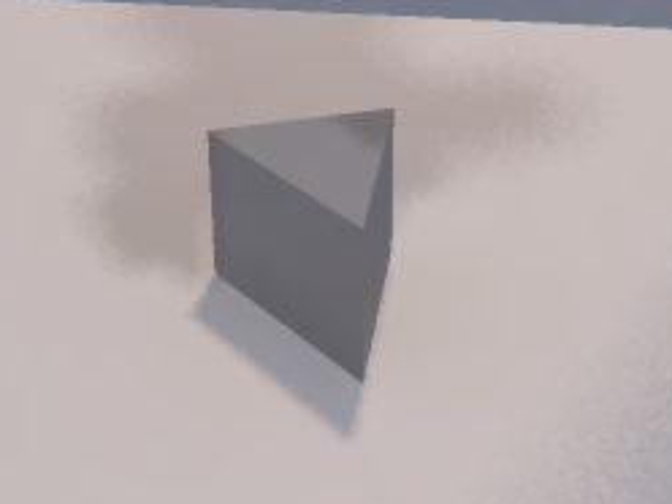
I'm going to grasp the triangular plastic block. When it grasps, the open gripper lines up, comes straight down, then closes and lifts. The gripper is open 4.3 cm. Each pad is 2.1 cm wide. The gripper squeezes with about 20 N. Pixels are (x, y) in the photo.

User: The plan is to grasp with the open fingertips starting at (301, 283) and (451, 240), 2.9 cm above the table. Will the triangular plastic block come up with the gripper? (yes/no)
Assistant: yes
